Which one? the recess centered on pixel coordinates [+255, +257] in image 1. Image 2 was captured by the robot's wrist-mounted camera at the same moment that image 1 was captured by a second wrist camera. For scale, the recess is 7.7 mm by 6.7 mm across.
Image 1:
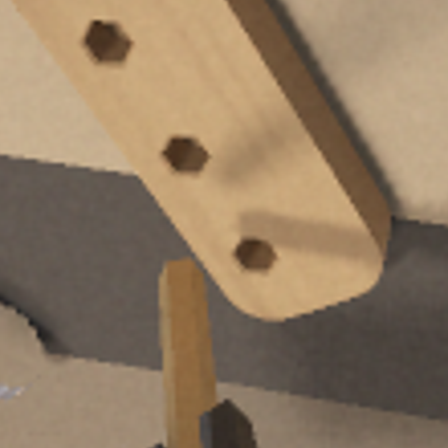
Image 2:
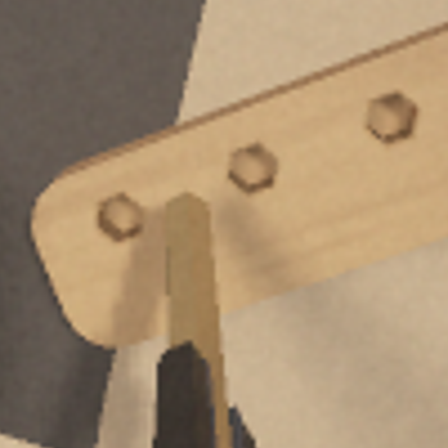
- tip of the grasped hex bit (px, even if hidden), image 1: [180, 275]
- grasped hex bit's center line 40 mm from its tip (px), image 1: [194, 440]
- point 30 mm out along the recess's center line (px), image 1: [215, 381]
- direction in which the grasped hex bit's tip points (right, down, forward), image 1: [0.00, -0.60, 0.80]
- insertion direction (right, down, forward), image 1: [0.27, -0.71, 0.65]
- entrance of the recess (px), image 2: [119, 219]
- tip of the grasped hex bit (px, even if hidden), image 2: [186, 211]
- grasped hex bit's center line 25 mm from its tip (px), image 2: [193, 316]
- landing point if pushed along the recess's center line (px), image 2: [195, 184]
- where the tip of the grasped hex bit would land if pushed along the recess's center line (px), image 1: [209, 201]

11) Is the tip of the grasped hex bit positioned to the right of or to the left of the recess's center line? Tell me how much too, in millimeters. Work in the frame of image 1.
left, 10.2 mm

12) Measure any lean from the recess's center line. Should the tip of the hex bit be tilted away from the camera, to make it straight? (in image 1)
No

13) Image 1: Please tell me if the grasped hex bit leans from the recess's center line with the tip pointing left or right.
left

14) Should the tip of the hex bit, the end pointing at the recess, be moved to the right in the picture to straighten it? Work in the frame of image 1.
Yes

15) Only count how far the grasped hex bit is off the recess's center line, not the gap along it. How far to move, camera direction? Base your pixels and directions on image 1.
7.9 mm away from the camera.

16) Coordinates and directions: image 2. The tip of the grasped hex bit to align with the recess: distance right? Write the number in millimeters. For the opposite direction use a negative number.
-11.5

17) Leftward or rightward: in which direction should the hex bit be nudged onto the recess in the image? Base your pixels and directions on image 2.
Leftward
